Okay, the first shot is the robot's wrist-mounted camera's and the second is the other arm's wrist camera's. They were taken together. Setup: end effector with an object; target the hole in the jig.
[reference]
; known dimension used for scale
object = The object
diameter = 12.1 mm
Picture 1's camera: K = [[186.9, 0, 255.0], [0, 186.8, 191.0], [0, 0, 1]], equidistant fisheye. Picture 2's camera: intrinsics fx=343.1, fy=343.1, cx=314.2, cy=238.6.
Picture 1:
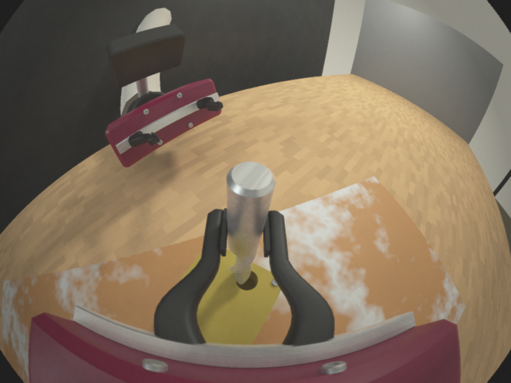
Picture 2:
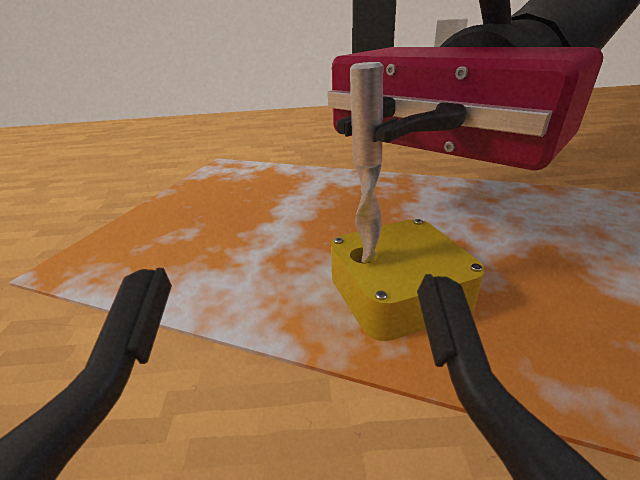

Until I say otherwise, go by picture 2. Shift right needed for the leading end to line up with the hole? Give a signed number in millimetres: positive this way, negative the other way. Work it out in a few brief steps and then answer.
Leading end at (368, 256), hole at (363, 255)
Gap along the axis ≈ 2.4 mm
Pushed straight in, it lands at (368, 260)
Its miss has a component of 5.0 px right
Scale that way ≈ 2.04 px/mm
Offset = 5.0 / 2.04 = 2.5 mm
So: -2.5
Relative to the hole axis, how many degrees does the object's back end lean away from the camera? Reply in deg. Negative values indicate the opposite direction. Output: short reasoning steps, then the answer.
If it were straight, the object would be seen about 55° from end-on
It's seen about 56° from end-on
Its back end leans 56 - 55 = 1° farther from the camera, so its leading end points closer to the camera
So: 1
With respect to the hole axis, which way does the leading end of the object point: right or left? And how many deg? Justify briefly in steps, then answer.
Leading end at (368, 256)
50 mm back along its center line: (367, 155)
If it were straight, that would be at (372, 156)
The difference has a component of 5.1 px left
At about 2.46 px/mm, that's 5.1 / 2.46 = 2.1 mm
Its back end leans asin(2.1 / 50) = 2° that way, so its leading end points right
So: 2° right
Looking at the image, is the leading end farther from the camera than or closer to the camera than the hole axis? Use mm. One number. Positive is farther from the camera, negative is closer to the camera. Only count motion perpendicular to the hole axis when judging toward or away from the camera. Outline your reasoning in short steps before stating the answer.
Picture 2: leading end at (368, 256), hole at (363, 255)
Picture 1: leading end at (239, 275), hole at (246, 279)
Let g be the gap along the axis, d the offset away from picture 2's camera, and s the offset to the right in picture 2
s ≈ 2.5 mm
In picture 2 it looks -0.5 mm out along the axis: 0.82 g + 0.58 d = -0.5
In picture 1 it looks 2.5 mm out along the axis: 0.25 g - 0.77 d - 0.58 s = 2.5
Solving: g = 2.5 mm, d = -4.3 mm
So: -4.3
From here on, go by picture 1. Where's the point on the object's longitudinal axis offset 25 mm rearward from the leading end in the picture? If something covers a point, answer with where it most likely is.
(241, 262)
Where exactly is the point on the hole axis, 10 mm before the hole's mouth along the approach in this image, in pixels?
(247, 275)
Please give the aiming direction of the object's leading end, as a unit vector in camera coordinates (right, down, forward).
[-0.11, 0.66, 0.74]
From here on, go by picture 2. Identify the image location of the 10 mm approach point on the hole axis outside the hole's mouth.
(364, 238)
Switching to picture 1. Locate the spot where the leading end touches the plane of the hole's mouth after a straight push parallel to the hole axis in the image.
(239, 276)
